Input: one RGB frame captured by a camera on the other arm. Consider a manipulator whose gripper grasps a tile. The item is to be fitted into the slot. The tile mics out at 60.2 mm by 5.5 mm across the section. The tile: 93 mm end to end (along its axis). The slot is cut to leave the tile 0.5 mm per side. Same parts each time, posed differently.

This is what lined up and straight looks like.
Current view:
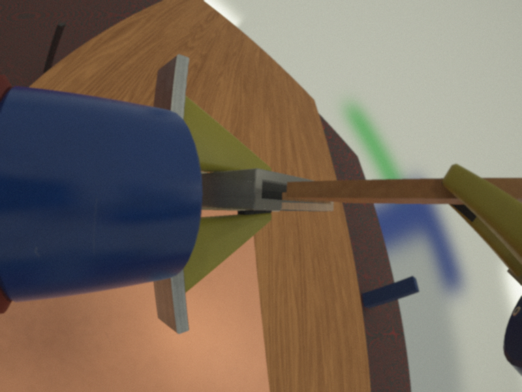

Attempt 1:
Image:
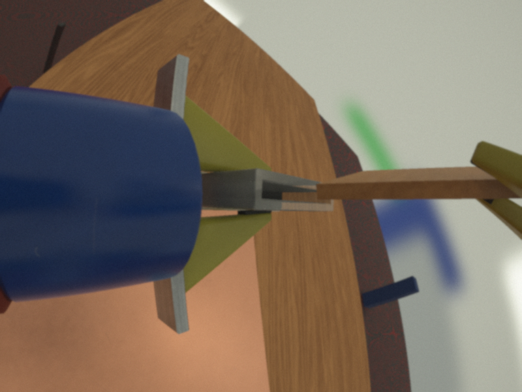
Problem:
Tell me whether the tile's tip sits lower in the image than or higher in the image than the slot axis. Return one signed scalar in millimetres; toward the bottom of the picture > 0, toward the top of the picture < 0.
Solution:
-6

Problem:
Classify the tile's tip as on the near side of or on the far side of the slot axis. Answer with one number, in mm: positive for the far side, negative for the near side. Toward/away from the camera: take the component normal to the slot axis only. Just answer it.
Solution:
5

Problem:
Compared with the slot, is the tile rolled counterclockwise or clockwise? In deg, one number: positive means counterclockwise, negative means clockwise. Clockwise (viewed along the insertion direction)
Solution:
13

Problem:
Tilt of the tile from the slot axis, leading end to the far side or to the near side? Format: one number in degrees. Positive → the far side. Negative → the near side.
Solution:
-1

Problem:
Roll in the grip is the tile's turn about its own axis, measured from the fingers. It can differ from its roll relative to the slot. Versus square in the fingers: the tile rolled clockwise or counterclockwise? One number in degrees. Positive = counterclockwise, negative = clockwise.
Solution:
13

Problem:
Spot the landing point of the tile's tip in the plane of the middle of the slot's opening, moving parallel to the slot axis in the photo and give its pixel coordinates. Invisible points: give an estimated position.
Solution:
(308, 182)

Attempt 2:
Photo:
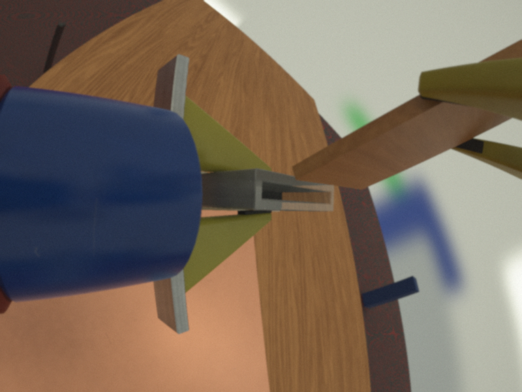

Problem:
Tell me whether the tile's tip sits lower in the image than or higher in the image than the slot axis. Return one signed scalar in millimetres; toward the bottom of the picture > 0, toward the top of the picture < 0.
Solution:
-6

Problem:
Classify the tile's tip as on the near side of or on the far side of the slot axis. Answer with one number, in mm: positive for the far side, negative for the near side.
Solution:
4

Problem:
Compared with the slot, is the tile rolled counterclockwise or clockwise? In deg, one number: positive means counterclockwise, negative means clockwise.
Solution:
0

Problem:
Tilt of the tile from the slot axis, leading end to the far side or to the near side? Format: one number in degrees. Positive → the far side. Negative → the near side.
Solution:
4

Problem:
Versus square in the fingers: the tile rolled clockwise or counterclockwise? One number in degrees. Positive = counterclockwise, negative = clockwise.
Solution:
0

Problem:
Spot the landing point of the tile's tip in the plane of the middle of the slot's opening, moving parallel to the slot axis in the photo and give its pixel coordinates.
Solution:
(308, 181)

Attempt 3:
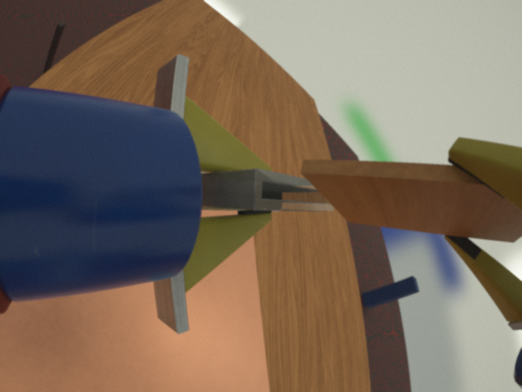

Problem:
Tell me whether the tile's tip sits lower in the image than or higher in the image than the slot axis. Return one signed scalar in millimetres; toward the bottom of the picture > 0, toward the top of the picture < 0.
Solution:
1

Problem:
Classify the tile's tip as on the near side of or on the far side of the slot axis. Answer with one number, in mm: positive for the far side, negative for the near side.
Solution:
2

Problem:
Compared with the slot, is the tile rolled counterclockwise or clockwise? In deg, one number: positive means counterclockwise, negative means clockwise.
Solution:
-19

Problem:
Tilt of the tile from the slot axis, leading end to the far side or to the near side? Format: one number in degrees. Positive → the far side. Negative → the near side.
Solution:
-1

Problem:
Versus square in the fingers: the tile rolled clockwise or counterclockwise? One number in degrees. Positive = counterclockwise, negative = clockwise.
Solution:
6

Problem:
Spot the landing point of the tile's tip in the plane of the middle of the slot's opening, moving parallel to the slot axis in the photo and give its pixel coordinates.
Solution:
(306, 197)

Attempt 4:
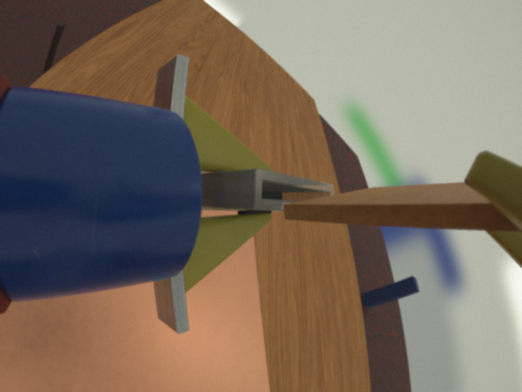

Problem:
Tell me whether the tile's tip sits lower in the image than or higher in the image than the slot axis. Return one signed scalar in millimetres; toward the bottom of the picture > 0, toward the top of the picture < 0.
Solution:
3

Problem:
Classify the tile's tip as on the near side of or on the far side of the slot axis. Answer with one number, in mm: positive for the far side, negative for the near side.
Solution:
0

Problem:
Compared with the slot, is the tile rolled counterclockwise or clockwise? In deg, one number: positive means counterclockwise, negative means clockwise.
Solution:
10

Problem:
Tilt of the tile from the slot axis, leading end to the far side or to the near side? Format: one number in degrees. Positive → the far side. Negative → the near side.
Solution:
18

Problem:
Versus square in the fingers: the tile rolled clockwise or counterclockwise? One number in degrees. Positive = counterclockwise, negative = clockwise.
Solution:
10

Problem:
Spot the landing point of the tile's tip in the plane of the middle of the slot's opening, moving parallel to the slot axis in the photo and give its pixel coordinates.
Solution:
(303, 200)

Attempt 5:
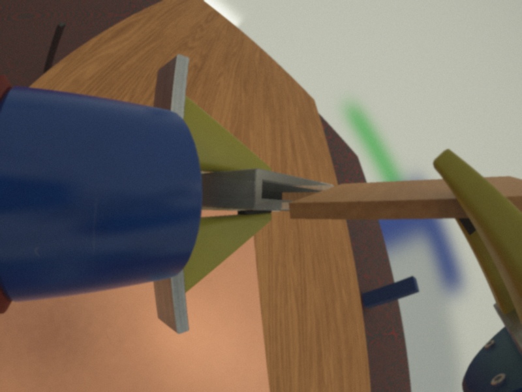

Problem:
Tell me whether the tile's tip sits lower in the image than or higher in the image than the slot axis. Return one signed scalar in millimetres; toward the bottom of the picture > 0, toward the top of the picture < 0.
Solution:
1

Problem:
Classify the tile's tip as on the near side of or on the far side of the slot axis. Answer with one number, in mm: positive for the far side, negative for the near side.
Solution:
-3

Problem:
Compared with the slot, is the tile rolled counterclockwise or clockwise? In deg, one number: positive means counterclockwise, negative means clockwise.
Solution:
12

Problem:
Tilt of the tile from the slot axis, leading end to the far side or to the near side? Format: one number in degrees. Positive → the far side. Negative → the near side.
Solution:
-4

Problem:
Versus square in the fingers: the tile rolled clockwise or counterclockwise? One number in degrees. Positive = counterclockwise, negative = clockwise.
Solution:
20

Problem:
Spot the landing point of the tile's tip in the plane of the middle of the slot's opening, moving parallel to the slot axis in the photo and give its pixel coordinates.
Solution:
(300, 197)

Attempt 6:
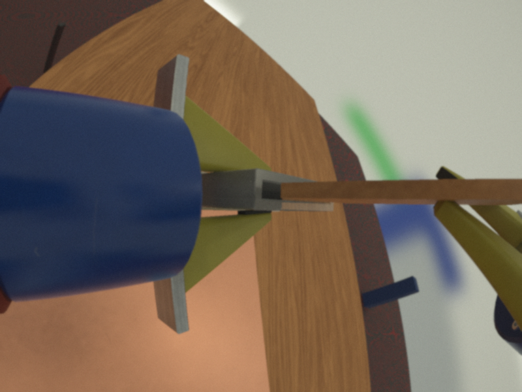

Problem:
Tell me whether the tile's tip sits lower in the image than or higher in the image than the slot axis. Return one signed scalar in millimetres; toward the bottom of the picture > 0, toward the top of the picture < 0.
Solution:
0

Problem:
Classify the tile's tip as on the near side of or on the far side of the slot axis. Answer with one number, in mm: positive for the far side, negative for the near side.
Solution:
0

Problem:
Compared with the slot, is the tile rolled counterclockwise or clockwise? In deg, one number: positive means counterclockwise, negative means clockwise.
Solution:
0

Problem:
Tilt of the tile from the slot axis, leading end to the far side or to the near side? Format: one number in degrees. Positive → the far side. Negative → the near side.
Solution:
0

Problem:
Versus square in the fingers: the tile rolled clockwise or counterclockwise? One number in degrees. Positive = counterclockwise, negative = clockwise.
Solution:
-19

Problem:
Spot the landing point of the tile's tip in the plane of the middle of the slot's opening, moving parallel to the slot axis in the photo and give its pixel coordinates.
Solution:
(304, 195)

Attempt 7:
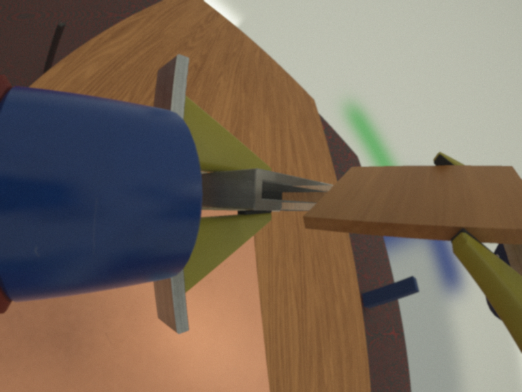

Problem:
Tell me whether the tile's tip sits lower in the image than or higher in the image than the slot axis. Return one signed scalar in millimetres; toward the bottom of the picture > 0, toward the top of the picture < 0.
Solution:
-1

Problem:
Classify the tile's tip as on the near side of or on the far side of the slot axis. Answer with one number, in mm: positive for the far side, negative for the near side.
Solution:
10

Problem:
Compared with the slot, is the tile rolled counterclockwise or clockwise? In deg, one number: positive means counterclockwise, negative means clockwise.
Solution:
28

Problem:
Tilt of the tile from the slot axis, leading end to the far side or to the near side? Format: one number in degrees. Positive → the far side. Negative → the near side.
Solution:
0

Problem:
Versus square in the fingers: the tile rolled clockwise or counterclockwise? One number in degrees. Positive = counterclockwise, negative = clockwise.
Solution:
-5

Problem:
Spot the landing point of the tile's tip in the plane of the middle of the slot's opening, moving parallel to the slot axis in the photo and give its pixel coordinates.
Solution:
(314, 192)
